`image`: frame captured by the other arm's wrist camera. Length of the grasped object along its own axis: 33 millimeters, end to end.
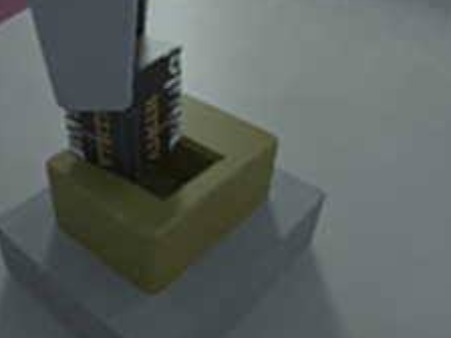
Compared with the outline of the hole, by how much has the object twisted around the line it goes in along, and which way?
Anticlockwise, 9°.
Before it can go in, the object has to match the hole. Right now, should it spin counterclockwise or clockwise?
clockwise
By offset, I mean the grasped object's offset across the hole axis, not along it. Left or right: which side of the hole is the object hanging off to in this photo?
left
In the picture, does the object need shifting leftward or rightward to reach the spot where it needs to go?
It needs shifting rightward.
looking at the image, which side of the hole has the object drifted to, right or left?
left
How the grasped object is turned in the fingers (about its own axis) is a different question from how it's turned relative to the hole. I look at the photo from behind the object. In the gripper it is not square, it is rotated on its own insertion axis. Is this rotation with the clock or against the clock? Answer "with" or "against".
with
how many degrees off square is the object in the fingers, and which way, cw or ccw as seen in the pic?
31° cw
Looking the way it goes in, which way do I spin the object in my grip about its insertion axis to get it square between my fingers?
Counterclockwise
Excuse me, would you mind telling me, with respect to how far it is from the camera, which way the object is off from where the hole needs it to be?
Too far from the camera
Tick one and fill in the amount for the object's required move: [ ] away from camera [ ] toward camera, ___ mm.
Toward camera, 2.8 mm
